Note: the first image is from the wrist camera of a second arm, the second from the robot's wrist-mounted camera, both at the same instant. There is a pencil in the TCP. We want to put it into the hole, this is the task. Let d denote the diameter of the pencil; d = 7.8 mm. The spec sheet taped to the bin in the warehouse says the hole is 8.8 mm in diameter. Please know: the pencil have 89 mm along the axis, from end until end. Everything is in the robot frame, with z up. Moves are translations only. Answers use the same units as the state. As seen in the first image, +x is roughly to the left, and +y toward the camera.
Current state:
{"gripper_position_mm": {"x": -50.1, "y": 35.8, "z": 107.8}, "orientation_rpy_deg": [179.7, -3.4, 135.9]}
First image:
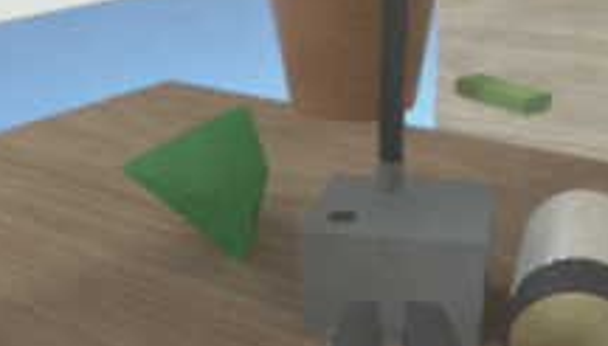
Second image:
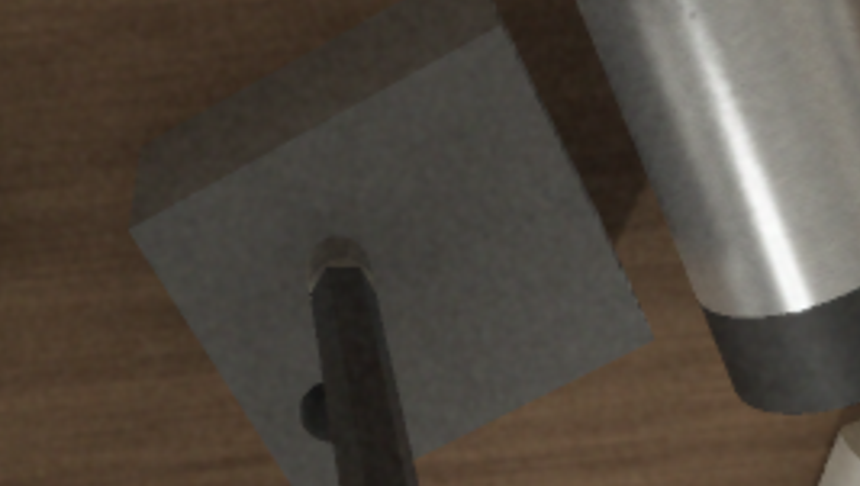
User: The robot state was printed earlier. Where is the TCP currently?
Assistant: {"x": -50.1, "y": 35.8, "z": 107.8}
